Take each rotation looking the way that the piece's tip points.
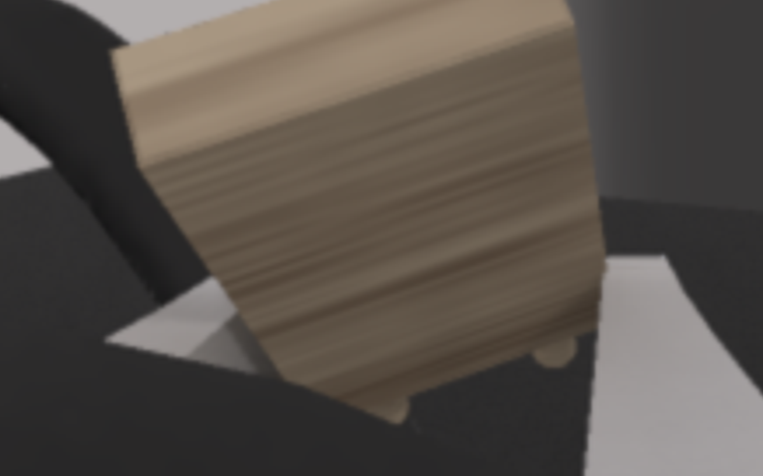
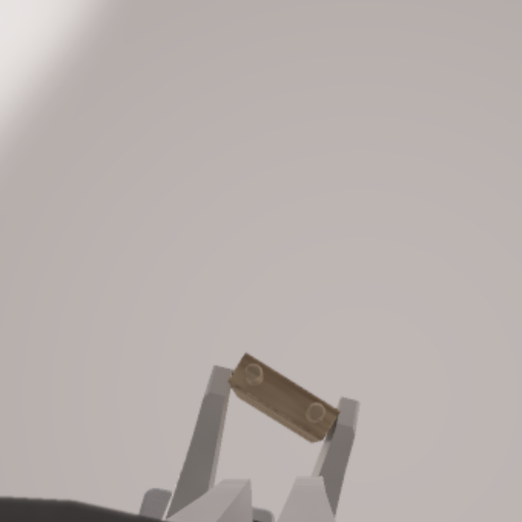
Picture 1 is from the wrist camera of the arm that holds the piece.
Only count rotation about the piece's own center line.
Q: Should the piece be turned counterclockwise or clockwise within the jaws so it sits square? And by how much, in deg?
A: 18° clockwise

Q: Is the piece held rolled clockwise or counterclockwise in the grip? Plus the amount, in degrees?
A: 18° counterclockwise
